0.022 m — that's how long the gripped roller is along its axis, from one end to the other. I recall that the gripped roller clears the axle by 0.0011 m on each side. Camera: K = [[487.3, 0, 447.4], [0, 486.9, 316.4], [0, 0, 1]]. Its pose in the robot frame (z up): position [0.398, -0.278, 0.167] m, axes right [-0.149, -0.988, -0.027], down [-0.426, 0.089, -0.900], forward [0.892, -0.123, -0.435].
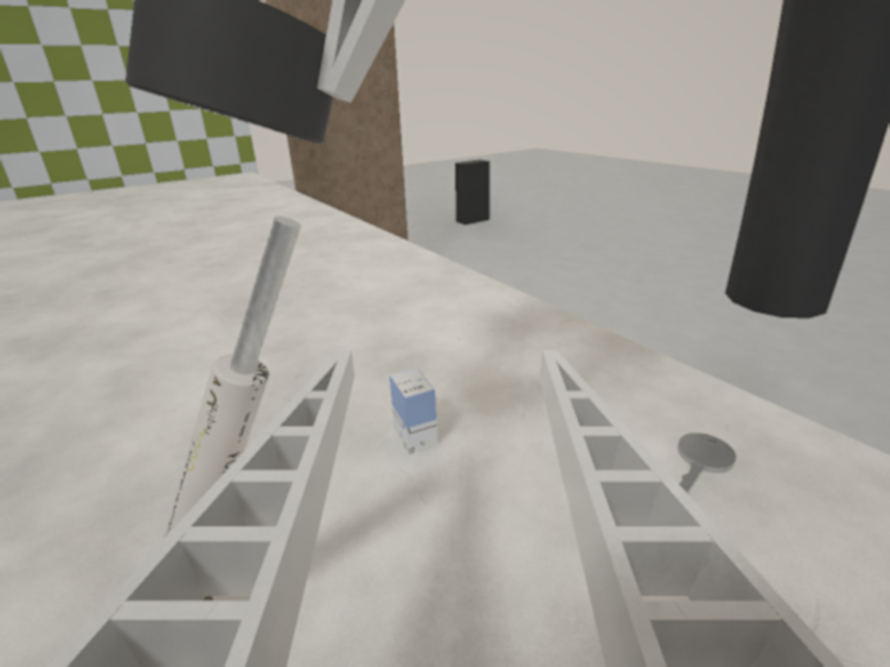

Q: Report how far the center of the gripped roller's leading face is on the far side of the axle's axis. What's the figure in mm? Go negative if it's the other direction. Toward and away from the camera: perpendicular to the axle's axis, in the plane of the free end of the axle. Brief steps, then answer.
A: Leading end at (232, 118), axle at (287, 221)
Gap along the axis ≈ 13.6 mm
Pushed straight on, it lands at (218, 173)
Its miss has a component of 23.7 px further from the camera
Scale that way ≈ 1.14 px/mm
Offset = 23.7 / 1.14 = 20.8 mm
So: 20.8
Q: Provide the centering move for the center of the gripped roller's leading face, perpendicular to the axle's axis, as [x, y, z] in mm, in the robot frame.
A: [-18.3, -17.5, -8.3]
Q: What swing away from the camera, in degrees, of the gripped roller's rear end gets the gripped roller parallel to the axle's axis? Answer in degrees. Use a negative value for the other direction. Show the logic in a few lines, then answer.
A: If it were straight, the gripped roller would be seen about 82° from end-on
It's seen about 90° from end-on
Its rear end leans 90 - 82 = 8° further from the camera, so its leading end points nearer to the camera
So: -8
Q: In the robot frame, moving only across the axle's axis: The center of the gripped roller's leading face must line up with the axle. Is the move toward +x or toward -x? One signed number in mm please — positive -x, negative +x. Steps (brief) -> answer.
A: Move to the right ≈ 16.8 mm, along [0.13, -0.90, -0.42]
Move further from the camera ≈ -20.7 mm, along [0.99, 0.12, 0.06]
x: 16.8 × 0.13 + -20.7 × 0.99 = -18.3 mm
So: 18.3
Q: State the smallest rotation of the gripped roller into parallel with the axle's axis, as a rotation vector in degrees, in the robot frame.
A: [6, -7, -3]
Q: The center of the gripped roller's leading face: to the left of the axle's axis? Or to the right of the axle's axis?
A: left
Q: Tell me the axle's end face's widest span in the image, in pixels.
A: 29 px
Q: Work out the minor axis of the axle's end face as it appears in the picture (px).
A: 8 px
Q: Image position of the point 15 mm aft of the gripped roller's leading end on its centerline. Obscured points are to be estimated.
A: (243, 49)
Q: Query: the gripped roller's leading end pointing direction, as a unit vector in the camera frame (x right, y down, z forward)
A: [-0.28, 0.93, 0.25]
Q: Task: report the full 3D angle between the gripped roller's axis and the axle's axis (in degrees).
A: 10°
